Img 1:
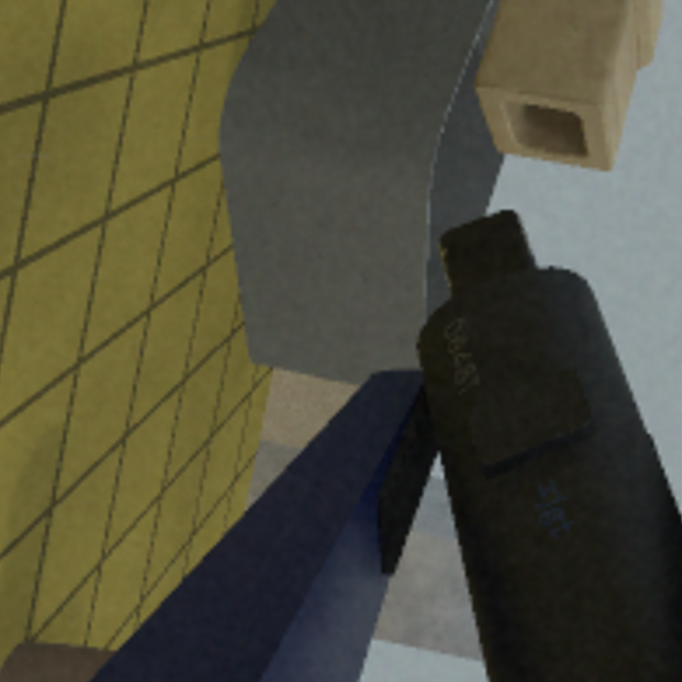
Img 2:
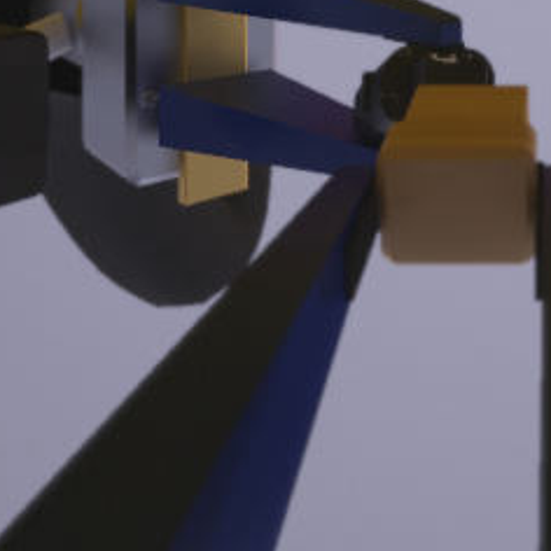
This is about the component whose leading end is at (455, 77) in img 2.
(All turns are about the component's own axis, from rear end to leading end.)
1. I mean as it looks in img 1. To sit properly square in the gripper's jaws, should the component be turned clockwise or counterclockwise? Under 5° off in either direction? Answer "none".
clockwise
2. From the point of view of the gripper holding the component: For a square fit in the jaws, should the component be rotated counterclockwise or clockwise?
clockwise
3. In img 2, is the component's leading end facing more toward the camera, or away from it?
toward
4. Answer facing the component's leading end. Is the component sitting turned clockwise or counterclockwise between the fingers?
clockwise
